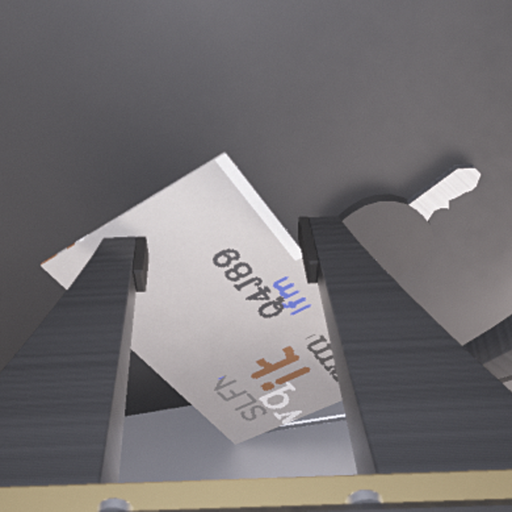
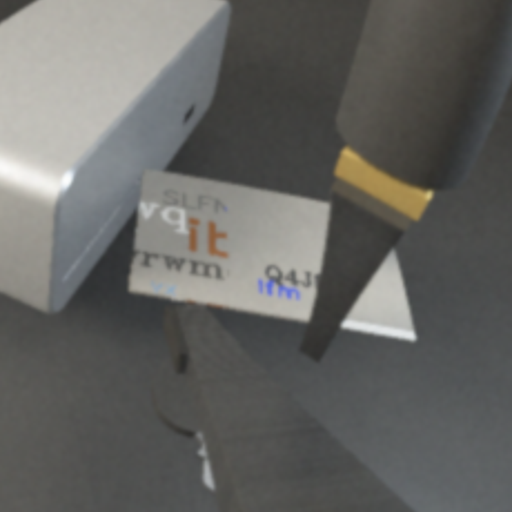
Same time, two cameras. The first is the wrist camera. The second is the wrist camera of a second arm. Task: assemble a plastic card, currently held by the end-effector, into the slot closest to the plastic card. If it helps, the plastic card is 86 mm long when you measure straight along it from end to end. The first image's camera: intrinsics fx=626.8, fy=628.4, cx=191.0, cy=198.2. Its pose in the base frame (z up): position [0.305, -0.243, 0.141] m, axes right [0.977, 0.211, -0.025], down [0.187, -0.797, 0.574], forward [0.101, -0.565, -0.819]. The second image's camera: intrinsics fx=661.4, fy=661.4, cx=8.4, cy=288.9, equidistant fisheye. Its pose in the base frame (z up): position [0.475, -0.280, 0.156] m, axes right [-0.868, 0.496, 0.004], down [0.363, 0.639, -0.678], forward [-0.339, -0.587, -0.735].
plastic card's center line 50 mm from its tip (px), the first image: (215, 306)
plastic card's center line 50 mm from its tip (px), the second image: (296, 252)
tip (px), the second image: (137, 223)
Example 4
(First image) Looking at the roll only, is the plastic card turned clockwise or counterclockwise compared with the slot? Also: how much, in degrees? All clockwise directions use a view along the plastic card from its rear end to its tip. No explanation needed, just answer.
counterclockwise, 1°
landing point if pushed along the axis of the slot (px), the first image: (318, 429)
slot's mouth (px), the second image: (106, 223)
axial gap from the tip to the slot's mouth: 0.90 cm
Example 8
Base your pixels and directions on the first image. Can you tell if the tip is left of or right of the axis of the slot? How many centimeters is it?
left, 0.21 cm
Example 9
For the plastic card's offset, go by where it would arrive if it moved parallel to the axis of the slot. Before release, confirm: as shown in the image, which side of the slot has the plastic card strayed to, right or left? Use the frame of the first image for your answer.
Left
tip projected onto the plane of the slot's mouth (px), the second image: (109, 213)
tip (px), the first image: (313, 411)
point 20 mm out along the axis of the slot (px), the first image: (311, 378)
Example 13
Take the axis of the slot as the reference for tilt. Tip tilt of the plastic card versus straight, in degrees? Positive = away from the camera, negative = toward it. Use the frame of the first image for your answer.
-3°
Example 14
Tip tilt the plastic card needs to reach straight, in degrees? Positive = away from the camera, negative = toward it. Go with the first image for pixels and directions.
+3°
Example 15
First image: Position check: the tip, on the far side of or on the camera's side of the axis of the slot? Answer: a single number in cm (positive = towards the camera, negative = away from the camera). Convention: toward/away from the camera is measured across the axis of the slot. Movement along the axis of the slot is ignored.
0.26
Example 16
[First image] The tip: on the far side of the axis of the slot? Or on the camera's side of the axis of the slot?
camera's side
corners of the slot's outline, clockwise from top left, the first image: (238, 431), (412, 404), (413, 408), (239, 435)
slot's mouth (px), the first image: (323, 420)
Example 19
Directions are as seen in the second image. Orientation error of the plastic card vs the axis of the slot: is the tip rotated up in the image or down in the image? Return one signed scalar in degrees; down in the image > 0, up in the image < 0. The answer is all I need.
12
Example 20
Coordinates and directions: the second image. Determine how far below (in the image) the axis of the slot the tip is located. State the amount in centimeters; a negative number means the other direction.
-0.33
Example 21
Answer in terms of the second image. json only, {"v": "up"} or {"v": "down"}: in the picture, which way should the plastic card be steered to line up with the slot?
{"v": "down"}
